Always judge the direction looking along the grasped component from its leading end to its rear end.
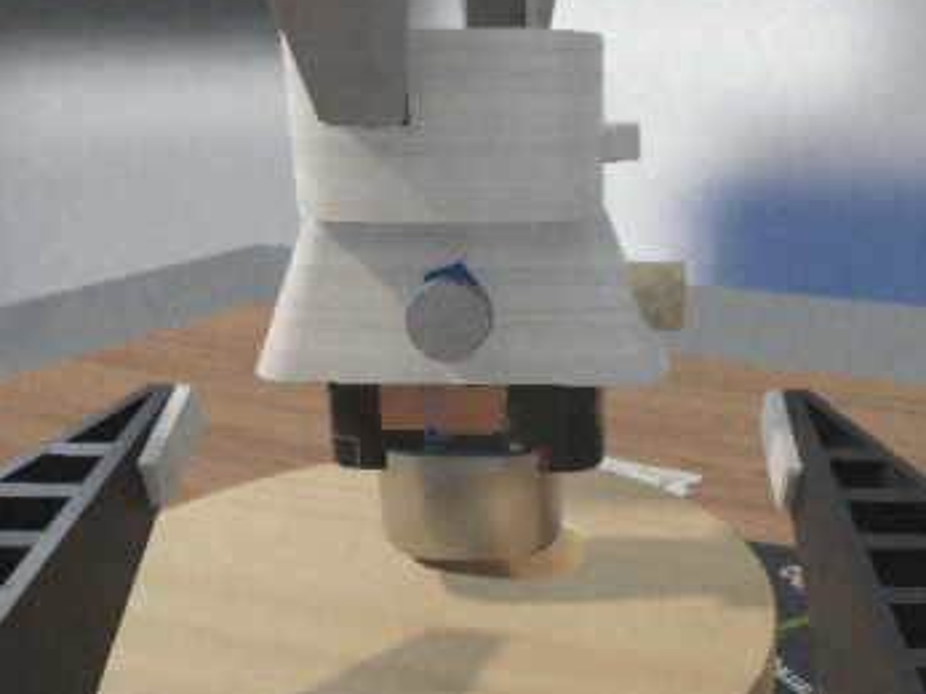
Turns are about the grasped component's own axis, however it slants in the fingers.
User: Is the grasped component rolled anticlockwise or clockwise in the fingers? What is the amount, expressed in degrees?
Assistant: clockwise, 14°
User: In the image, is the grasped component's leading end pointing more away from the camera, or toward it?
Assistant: away
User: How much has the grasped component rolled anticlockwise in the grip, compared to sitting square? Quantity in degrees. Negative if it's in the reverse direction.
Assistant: -14
